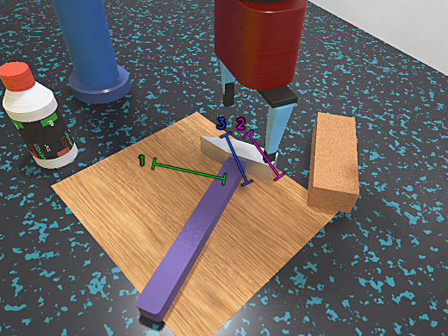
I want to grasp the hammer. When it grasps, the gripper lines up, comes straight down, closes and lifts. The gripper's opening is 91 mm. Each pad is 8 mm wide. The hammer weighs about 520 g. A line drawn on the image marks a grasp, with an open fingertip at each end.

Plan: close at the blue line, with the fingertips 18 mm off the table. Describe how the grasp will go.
It's held firmly, and lifts cleanly.
